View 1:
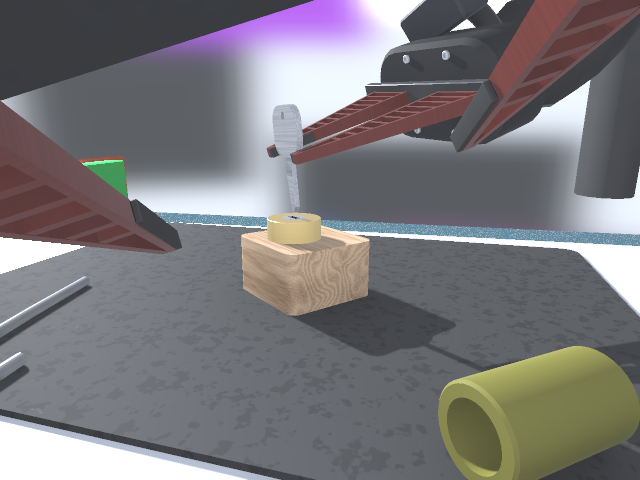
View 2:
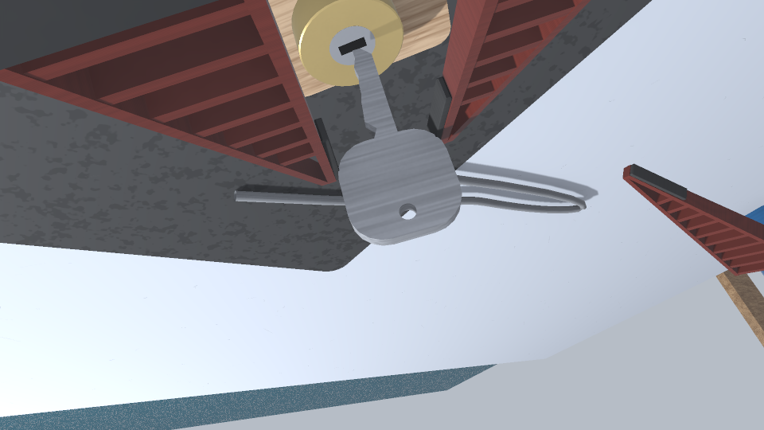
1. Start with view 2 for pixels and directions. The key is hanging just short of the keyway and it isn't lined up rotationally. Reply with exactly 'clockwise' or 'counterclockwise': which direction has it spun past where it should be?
clockwise

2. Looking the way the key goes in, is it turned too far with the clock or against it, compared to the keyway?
With it

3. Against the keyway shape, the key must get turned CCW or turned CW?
CCW

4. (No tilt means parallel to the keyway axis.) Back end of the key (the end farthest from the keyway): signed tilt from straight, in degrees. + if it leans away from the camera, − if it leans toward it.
4.8°

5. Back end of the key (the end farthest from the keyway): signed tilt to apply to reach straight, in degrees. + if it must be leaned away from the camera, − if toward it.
-4.8°

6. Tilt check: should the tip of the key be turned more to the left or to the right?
left
